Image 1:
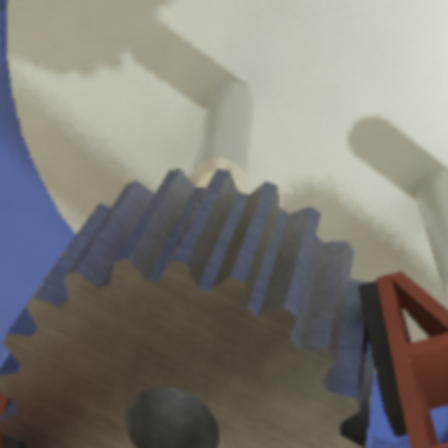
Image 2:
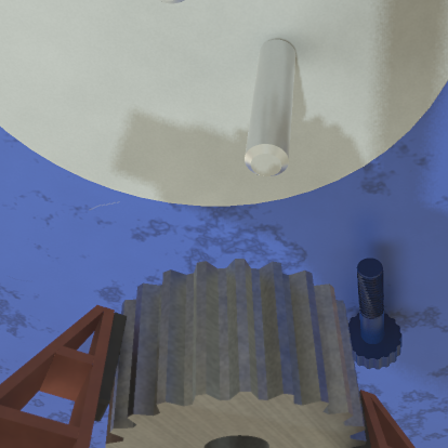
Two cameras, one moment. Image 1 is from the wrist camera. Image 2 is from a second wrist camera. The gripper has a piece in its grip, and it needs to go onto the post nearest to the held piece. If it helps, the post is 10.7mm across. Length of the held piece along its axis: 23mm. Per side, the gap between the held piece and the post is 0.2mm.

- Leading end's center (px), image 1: x=215, y=314
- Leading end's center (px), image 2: x=232, y=324
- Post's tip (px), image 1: x=217, y=189

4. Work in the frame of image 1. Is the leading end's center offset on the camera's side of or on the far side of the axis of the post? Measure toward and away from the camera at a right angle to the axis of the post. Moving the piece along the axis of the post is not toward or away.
Camera's side
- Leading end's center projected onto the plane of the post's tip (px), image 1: x=232, y=179
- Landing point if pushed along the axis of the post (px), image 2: x=252, y=163
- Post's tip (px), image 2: x=266, y=165
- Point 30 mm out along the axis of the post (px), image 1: x=204, y=271

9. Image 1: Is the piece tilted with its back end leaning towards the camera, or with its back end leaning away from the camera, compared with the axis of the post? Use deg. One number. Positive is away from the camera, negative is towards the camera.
3

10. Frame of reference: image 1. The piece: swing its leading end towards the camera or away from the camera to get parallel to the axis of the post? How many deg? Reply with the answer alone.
3° away
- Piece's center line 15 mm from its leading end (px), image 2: x=235, y=400
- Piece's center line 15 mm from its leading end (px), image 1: x=188, y=383
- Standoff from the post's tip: 45 mm
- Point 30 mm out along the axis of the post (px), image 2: x=256, y=264

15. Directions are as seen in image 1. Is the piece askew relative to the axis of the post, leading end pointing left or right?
Right

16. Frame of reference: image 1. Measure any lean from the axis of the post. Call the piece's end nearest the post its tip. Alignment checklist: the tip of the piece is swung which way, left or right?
right
